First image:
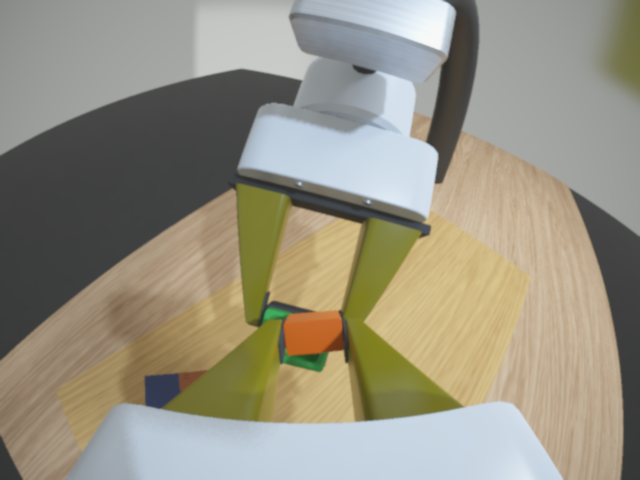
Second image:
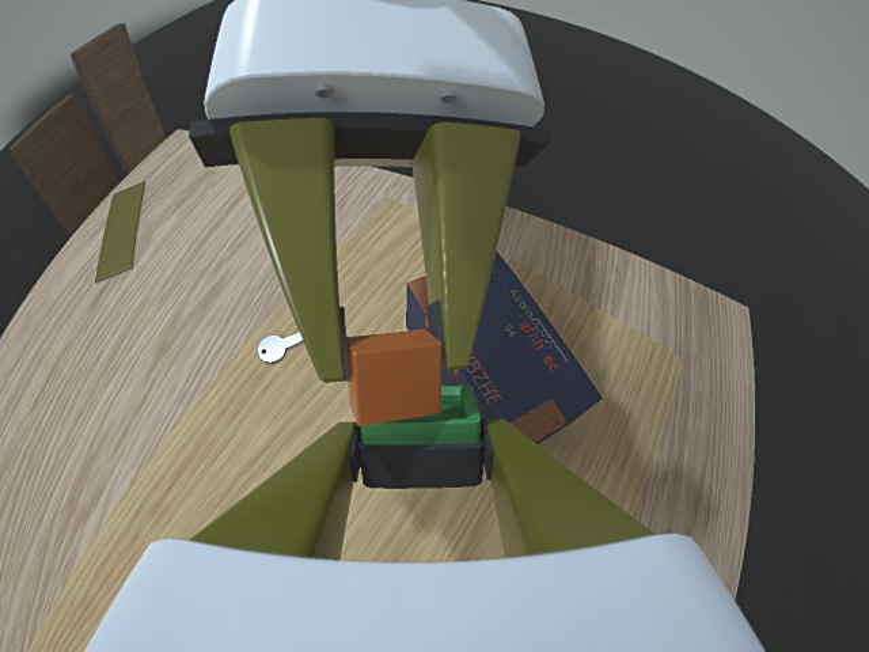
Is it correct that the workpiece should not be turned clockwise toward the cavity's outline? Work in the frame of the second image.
No

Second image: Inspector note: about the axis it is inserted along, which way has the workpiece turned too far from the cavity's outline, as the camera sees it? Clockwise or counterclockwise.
counterclockwise

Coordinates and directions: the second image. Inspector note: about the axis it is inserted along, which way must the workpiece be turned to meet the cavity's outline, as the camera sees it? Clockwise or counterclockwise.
clockwise

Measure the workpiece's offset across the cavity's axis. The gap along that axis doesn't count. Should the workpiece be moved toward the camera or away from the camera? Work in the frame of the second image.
away from the camera

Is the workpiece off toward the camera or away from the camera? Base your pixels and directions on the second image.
toward the camera

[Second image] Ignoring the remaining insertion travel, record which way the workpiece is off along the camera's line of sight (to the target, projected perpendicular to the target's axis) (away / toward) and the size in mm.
Toward, 10.9 mm

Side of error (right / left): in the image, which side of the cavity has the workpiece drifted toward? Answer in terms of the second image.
Left

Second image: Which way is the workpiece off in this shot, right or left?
It's off to the left.

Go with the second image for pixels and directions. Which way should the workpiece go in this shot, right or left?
It should go right.

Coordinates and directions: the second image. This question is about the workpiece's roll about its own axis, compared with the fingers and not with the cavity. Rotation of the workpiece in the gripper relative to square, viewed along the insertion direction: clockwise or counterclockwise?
Counterclockwise

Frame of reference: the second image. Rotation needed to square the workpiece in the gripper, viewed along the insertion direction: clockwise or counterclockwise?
Clockwise
